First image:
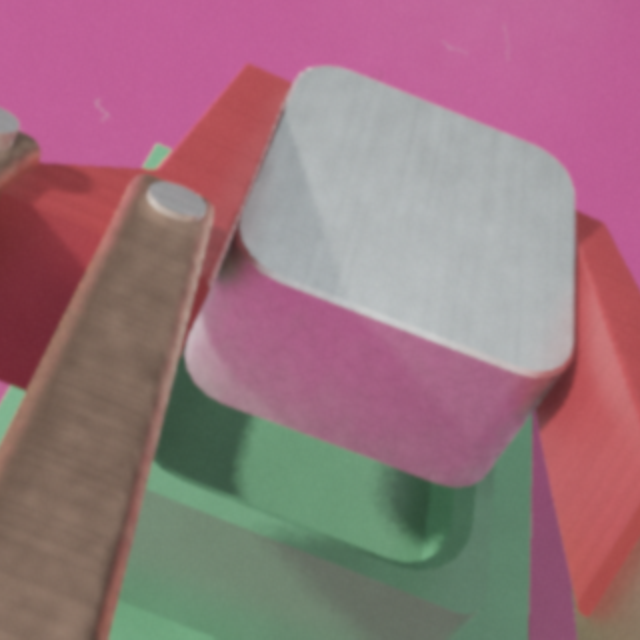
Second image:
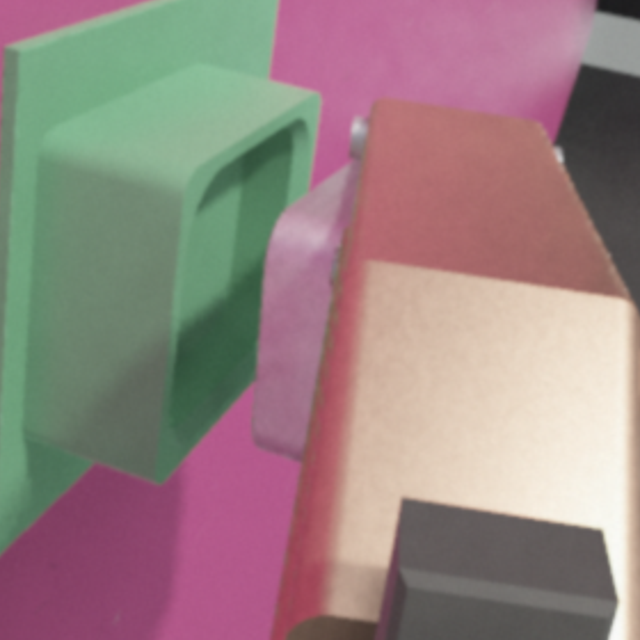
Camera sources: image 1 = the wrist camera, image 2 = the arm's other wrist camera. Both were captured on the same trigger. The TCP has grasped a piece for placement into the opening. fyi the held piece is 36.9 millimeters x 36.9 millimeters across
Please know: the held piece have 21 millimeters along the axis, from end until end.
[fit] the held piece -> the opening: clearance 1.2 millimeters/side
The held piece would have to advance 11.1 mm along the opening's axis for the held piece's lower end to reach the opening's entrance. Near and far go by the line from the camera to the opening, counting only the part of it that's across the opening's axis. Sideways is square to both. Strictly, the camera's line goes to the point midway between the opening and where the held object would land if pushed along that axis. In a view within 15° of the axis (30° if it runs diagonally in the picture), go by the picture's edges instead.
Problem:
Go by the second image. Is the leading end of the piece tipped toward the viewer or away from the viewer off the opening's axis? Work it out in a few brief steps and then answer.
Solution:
If it were straight, the piece would be seen about 74° from end-on
It's seen about 70° from end-on
Its rear end leans 74 - 70 = 4° toward the viewer, so its leading end points away from the viewer
Answer: Away

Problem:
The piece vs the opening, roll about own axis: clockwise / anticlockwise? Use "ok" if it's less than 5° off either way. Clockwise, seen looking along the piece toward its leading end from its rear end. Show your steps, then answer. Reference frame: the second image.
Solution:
Across its leading end, its midline runs from (302, 400) to (323, 182)
Matched to the opening, that would run from (302, 400) to (323, 182)
So it's rolled about 0°
Answer: ok

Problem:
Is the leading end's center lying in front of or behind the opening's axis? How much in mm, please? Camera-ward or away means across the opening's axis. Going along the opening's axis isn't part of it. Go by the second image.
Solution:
0.0 mm

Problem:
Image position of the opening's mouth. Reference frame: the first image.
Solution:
(327, 373)

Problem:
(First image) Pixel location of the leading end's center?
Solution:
(361, 318)

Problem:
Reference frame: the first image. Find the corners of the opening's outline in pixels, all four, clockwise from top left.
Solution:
(228, 215), (475, 322), (453, 572), (127, 441)

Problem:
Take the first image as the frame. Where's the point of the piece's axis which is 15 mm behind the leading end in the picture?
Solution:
(405, 236)

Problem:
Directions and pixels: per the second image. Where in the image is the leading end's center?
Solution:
(312, 295)

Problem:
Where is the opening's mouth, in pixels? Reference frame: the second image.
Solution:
(245, 274)

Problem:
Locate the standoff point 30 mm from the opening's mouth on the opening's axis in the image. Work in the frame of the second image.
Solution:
(433, 330)

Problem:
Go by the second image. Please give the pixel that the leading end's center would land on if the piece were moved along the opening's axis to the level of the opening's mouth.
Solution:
(244, 274)

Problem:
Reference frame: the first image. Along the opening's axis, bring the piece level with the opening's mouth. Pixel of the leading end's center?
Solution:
(327, 373)
